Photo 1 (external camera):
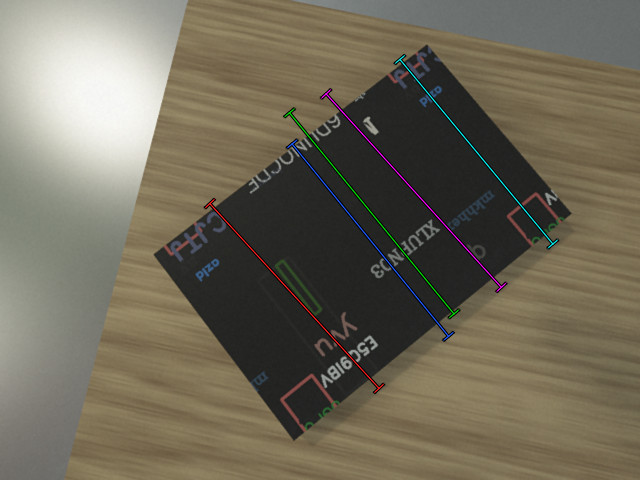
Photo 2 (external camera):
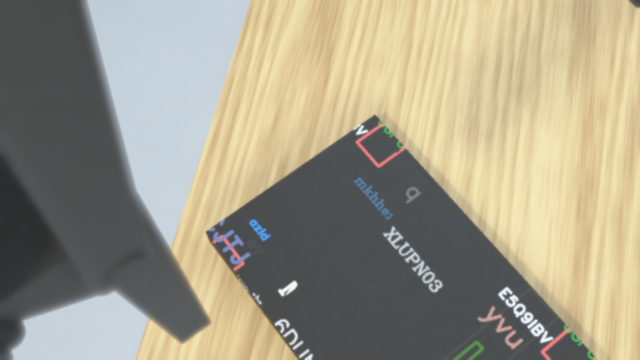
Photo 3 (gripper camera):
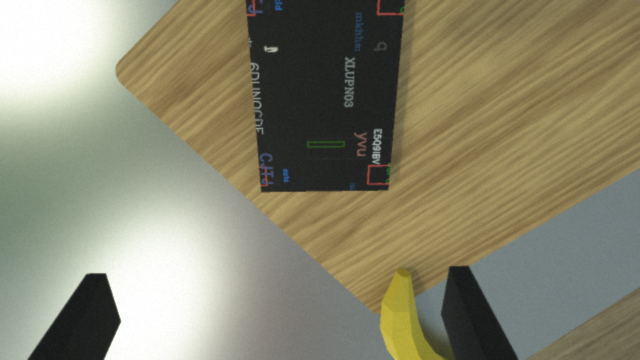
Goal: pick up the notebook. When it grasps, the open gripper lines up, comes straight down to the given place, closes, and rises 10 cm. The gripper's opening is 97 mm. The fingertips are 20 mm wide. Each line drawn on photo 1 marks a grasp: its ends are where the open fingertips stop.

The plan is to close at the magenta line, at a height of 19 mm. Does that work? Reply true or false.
false
